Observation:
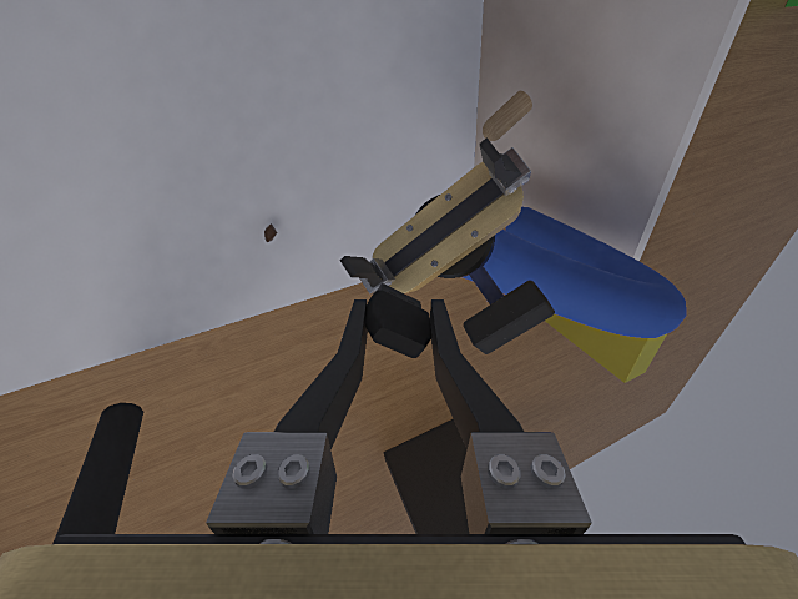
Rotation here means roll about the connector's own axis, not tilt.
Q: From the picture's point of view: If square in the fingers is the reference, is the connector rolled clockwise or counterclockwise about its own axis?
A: clockwise
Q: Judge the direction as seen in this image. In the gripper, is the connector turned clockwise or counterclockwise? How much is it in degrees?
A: 30° clockwise
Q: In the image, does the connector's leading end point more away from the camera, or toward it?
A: away
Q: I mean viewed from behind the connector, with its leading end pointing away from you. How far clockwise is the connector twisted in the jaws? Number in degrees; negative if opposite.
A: 30
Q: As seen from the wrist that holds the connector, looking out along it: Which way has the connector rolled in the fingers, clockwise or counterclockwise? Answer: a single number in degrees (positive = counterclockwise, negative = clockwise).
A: -30
